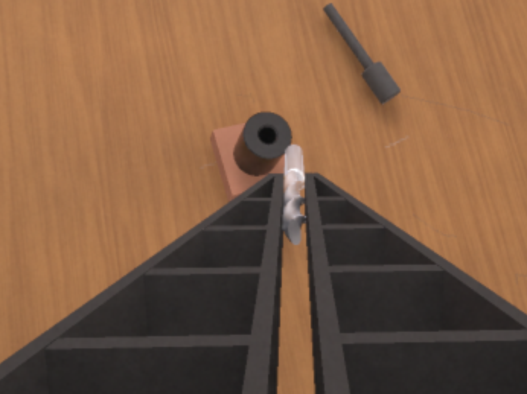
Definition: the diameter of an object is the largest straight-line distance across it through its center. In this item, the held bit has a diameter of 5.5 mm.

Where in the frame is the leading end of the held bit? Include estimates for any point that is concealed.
(293, 152)
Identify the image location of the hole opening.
(268, 134)
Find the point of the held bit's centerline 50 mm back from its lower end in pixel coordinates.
(294, 196)
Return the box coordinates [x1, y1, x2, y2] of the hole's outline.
[259, 126, 276, 142]
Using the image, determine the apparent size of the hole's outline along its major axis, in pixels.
18 px
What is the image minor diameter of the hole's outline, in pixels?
16 px
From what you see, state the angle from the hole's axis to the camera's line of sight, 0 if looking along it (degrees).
22 deg
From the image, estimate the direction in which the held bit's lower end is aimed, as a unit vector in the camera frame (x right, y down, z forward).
[-0.03, -0.21, 0.98]
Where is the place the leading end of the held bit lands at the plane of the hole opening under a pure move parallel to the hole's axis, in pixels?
(291, 155)
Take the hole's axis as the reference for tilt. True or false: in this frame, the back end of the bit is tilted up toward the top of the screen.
False
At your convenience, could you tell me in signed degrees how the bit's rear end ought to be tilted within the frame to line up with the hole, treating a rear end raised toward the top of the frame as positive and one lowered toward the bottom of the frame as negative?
+29°
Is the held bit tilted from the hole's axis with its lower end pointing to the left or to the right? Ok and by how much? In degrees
right, 11 deg
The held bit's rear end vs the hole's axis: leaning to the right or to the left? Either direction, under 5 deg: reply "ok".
left
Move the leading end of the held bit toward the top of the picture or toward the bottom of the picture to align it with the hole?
up
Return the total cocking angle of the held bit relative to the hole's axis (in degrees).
32 deg
